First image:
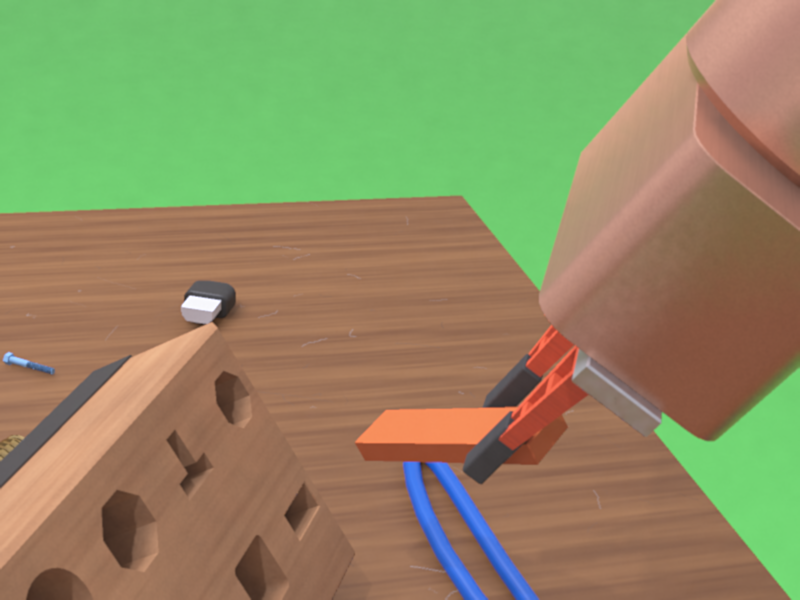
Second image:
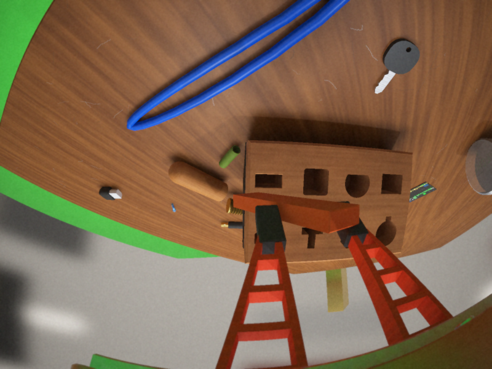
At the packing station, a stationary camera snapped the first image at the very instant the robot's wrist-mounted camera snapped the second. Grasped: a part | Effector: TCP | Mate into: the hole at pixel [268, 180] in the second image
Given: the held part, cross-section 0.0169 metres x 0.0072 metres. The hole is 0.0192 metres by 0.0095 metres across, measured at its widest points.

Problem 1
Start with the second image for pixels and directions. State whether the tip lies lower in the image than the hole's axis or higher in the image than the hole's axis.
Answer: lower
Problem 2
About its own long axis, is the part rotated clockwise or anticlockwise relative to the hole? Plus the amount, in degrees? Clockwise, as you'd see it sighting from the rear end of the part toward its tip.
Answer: 3.1° anticlockwise
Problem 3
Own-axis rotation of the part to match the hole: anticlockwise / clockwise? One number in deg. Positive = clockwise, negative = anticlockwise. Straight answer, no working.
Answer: 3.1
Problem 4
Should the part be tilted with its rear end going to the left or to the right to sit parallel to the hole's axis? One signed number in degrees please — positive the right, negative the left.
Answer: -25.4
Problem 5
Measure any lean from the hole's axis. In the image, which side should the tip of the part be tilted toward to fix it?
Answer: Right
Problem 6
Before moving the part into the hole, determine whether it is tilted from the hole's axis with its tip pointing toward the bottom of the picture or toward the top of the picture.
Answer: down
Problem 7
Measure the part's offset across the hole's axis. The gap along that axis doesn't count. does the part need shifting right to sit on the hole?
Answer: yes
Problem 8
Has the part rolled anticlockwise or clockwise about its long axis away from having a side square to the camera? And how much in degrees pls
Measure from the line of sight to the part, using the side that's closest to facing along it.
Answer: 15.3° anticlockwise
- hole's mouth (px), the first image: (302, 510)
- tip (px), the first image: (374, 435)
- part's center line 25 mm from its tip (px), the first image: (429, 435)
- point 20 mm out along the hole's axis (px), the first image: (354, 492)
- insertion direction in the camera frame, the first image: [-0.84, 0.35, 0.42]
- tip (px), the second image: (246, 199)
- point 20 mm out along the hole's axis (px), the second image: (273, 183)
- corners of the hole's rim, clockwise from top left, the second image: (255, 173), (282, 174), (281, 187), (255, 187)
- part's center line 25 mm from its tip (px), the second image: (269, 203)
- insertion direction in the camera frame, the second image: [-0.04, -0.11, 0.99]
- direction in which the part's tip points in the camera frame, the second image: [-0.46, -0.03, 0.89]
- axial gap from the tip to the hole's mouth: 27.1 mm
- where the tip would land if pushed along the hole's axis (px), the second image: (244, 192)
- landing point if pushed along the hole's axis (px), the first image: (306, 460)
